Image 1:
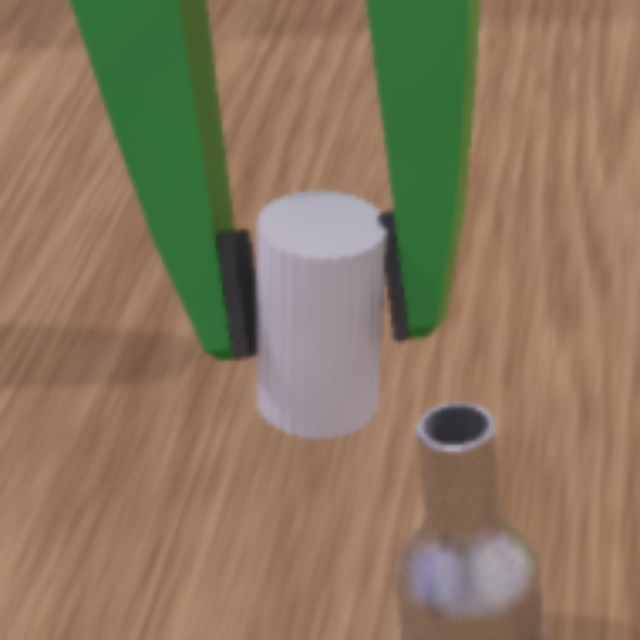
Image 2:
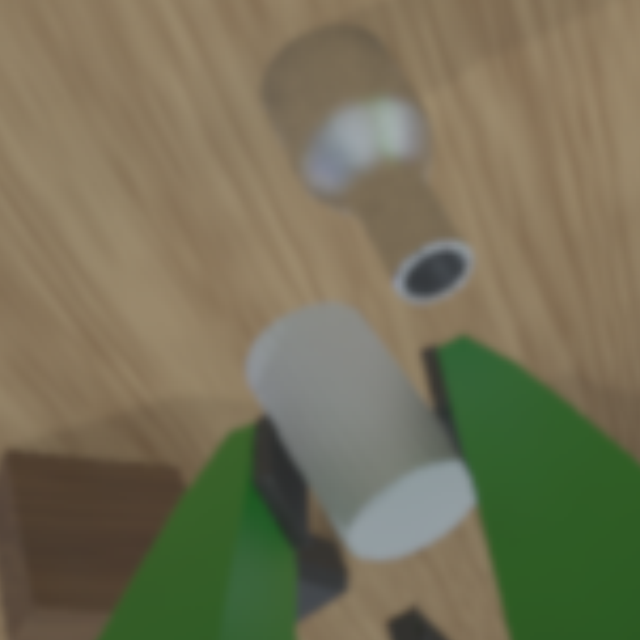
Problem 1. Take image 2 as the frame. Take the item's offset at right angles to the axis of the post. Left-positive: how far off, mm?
17.9 mm
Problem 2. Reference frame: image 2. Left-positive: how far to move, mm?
-17.9 mm
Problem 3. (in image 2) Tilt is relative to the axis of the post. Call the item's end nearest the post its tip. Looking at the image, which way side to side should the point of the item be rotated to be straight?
Right
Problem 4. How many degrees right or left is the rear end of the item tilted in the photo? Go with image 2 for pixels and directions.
7.7° right.
